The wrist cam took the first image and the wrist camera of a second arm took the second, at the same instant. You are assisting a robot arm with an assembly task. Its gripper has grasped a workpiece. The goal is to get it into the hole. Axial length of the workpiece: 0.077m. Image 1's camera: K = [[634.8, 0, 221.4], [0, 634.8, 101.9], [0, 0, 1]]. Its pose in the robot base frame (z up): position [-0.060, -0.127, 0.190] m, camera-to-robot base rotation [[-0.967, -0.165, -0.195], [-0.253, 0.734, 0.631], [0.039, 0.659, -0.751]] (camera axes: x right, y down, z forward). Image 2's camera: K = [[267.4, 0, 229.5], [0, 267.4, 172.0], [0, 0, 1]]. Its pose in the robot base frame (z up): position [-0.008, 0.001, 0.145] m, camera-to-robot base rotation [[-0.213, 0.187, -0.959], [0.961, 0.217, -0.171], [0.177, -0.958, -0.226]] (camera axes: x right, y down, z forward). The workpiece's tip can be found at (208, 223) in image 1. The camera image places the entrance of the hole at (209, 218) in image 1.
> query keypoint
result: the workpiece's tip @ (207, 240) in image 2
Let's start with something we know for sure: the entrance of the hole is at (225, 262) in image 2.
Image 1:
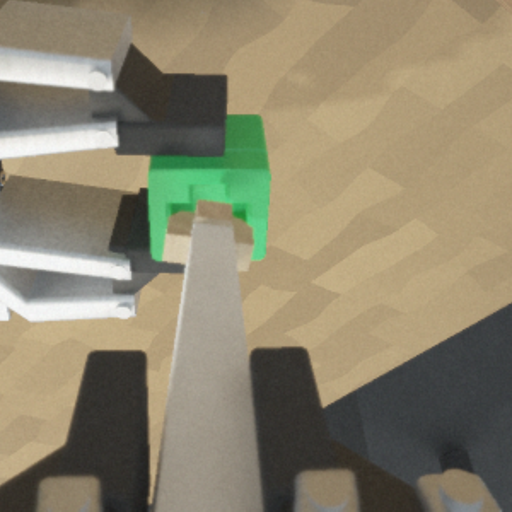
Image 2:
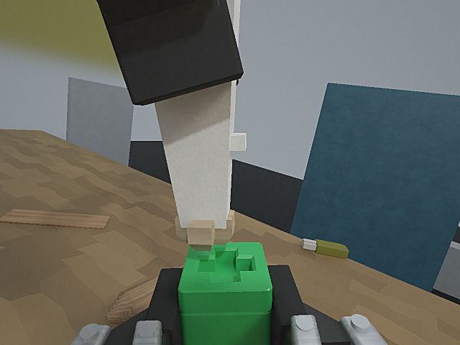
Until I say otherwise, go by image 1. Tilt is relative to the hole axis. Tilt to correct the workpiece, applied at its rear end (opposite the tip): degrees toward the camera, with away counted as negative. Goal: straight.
-1.7°

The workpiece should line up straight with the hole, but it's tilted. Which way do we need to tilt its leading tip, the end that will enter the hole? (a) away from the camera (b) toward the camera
b

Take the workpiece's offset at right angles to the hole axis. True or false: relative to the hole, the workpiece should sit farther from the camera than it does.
True

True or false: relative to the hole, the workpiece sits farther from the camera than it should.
False

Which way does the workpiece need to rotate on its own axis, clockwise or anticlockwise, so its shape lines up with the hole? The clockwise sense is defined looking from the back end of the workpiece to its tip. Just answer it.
anticlockwise

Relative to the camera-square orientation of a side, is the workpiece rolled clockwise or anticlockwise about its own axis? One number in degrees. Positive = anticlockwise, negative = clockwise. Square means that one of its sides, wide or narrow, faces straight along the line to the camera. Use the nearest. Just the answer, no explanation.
-7.0

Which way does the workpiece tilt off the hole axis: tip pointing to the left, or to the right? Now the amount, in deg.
right, 1.6°

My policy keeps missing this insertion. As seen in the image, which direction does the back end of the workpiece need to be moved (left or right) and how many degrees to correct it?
Right, 1.6 degrees

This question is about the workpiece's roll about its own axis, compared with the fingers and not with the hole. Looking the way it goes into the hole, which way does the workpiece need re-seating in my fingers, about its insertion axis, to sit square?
Counterclockwise
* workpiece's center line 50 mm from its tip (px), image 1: (201, 433)
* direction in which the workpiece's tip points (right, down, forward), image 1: [0.00, -0.48, 0.88]
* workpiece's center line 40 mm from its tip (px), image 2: (198, 120)
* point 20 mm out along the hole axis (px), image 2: (224, 209)
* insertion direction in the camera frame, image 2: [0.01, 0.97, 0.25]
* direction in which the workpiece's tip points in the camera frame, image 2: [0.04, 0.96, 0.28]
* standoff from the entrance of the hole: 9 mm
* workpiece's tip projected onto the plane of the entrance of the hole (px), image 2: (208, 263)
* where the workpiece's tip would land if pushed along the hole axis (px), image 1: (208, 198)

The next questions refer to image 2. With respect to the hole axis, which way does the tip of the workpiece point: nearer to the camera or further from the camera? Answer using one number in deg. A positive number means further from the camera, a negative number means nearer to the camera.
+1.5
